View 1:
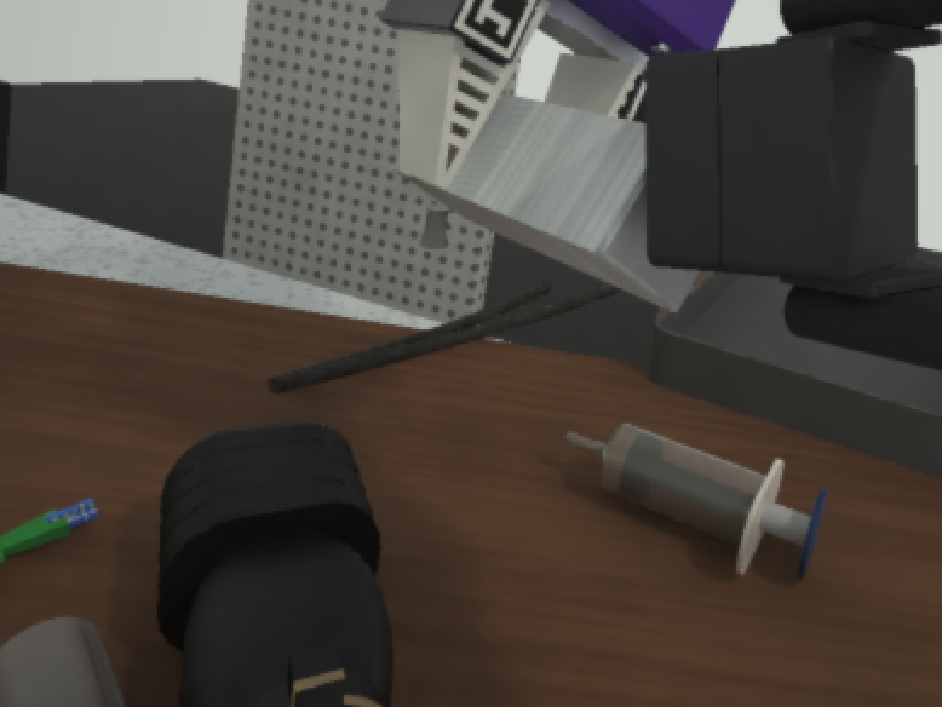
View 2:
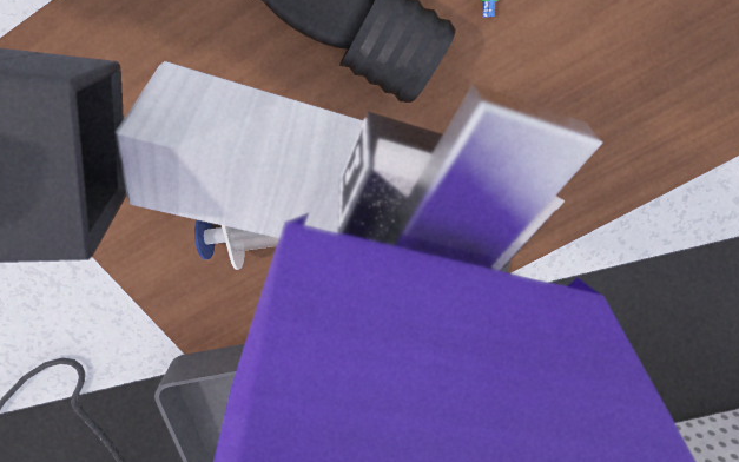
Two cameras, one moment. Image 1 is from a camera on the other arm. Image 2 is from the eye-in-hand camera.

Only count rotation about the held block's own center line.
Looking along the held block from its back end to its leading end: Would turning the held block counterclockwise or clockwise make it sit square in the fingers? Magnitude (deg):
Clockwise, 11°

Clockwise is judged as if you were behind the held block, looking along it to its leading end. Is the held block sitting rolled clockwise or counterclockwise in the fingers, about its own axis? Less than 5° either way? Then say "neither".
Counterclockwise

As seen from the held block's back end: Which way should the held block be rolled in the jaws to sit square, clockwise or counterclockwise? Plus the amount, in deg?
Clockwise, 11°
